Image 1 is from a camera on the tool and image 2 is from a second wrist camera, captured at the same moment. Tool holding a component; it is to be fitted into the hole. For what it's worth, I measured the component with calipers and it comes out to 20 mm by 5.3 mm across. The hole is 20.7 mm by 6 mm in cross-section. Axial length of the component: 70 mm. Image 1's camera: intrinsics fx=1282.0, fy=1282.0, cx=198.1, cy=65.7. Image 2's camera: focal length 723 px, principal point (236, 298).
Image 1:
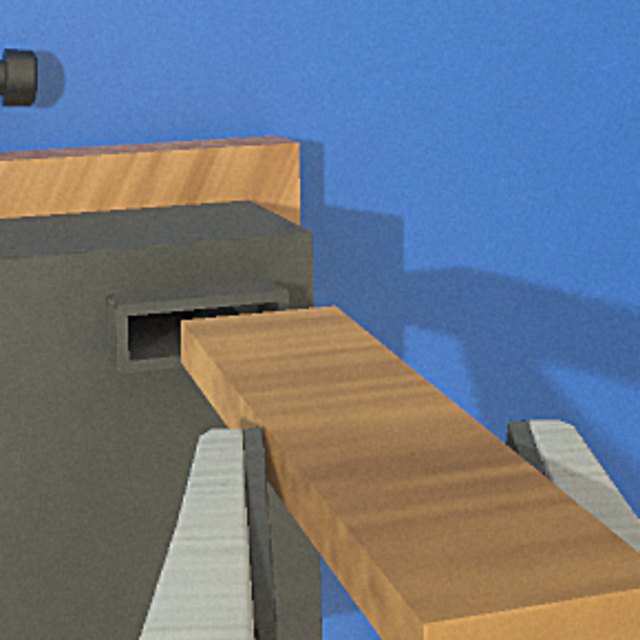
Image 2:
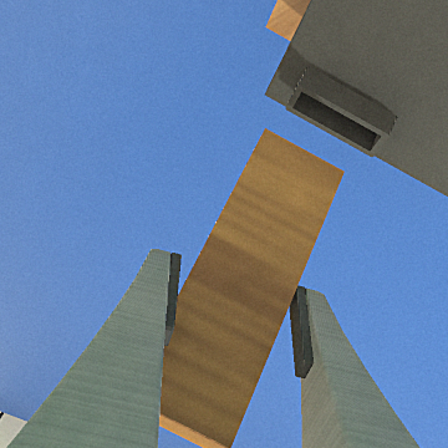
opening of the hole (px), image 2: (336, 122)
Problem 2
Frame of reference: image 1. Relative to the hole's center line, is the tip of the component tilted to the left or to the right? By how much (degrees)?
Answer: 0°
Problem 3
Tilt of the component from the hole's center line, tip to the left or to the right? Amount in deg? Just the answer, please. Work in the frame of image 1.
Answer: 0°
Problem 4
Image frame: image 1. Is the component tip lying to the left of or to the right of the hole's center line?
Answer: right
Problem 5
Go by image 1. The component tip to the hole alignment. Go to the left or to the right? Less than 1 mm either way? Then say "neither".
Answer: left
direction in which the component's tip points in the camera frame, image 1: [-0.25, -0.11, 0.96]
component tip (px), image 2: (300, 156)
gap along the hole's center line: 0.0119 m
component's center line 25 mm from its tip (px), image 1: (330, 407)
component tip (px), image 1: (258, 333)
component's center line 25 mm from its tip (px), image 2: (262, 237)
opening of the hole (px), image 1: (204, 330)
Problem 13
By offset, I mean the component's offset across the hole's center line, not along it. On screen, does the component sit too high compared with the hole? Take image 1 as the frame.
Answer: Yes
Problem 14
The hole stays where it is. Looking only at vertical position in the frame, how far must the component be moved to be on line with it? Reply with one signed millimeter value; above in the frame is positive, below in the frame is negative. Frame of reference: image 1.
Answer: -2.4 mm
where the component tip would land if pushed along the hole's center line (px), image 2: (318, 120)
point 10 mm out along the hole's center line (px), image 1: (226, 350)
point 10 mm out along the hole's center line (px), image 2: (322, 152)
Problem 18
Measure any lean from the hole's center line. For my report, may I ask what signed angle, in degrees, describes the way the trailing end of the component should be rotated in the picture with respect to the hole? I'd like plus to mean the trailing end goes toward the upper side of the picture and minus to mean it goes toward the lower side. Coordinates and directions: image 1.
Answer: +4°
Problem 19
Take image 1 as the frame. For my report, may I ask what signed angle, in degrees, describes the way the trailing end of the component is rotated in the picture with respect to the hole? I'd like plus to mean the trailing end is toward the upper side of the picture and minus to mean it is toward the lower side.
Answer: -4°
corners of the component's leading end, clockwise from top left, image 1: (180, 320), (334, 305), (334, 346), (180, 362)
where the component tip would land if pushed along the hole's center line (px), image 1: (231, 310)
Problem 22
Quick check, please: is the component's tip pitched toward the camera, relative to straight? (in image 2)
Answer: No
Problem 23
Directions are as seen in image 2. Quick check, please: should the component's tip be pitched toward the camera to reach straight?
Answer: Yes
